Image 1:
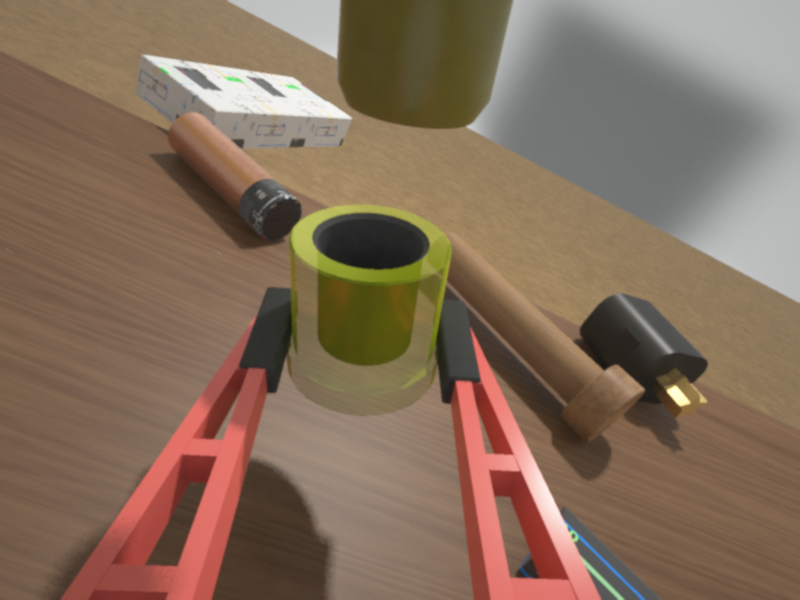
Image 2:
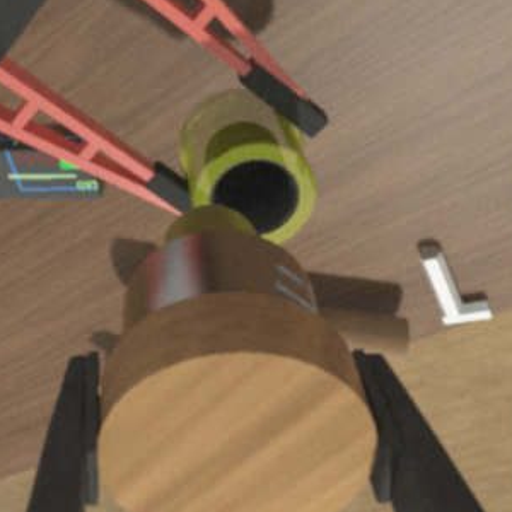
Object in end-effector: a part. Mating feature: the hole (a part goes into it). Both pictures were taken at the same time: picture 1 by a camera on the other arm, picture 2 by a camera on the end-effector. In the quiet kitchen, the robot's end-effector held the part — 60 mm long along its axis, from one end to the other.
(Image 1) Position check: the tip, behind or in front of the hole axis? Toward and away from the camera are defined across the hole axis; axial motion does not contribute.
in front

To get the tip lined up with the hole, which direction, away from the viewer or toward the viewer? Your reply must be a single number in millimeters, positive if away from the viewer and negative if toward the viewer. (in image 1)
15.4

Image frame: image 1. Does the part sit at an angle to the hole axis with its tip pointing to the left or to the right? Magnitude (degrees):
2.3° left

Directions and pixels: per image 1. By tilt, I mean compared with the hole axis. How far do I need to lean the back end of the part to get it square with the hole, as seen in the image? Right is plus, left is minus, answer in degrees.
-2.3°
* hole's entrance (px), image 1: [371, 238]
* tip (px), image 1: [410, 107]
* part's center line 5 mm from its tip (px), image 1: [416, 67]
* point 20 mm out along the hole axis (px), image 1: [379, 133]
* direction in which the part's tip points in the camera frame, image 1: [-0.14, 0.80, 0.58]
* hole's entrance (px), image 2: [254, 198]
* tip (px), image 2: [209, 238]
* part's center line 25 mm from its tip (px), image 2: [218, 312]
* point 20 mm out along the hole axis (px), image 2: [267, 242]
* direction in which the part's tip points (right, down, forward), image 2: [0.02, -0.53, 0.85]
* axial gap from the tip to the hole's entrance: 28.5 mm
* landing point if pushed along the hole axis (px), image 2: [197, 176]
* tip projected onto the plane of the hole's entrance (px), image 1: [391, 284]

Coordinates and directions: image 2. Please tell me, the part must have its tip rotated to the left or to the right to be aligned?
To the left.

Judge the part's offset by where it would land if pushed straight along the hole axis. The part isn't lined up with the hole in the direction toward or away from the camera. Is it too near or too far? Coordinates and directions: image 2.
Too near

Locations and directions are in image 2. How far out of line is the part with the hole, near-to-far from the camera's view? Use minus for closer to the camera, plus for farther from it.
-10.1 mm
